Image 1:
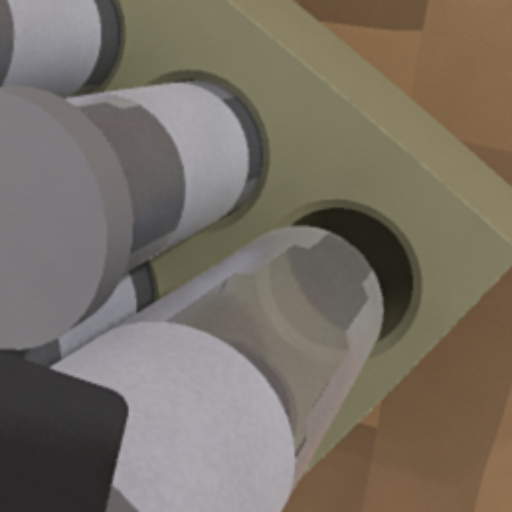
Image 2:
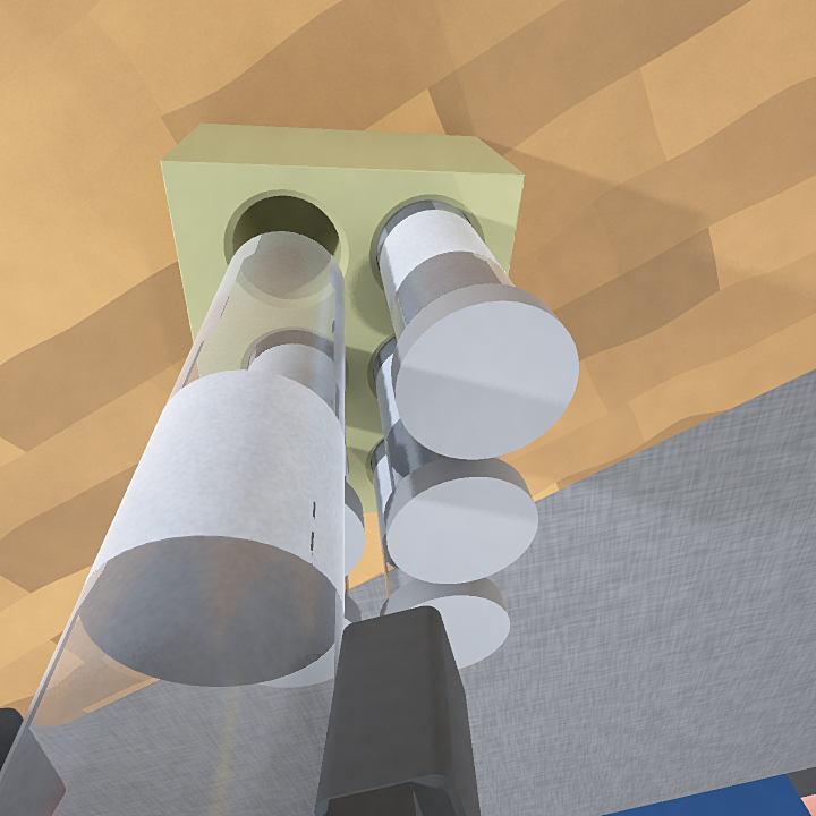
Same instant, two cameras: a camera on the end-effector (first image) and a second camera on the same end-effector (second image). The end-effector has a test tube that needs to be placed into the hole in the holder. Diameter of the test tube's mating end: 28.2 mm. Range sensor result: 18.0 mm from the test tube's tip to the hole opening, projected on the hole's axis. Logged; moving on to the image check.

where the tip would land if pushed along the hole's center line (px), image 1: (327, 278)
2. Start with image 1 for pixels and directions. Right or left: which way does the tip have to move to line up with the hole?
right
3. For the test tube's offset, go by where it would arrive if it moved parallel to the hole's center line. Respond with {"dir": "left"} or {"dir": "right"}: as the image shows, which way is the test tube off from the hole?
{"dir": "left"}
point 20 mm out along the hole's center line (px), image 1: (312, 314)
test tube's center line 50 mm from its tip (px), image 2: (262, 405)
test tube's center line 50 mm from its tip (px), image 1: (203, 409)
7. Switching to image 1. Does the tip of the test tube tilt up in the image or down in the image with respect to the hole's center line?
down
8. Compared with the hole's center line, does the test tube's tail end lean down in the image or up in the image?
up
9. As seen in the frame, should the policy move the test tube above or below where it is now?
Below
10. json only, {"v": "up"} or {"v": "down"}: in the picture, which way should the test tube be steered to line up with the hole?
{"v": "down"}
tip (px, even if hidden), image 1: (303, 305)
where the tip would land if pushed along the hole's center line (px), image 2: (290, 260)
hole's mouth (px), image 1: (337, 283)
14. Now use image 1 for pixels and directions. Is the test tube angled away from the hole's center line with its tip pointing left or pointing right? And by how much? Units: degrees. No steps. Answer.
left, 1°
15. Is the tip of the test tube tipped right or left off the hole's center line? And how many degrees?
left, 1°
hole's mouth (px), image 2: (287, 252)
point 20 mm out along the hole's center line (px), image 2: (283, 281)
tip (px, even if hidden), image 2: (287, 287)
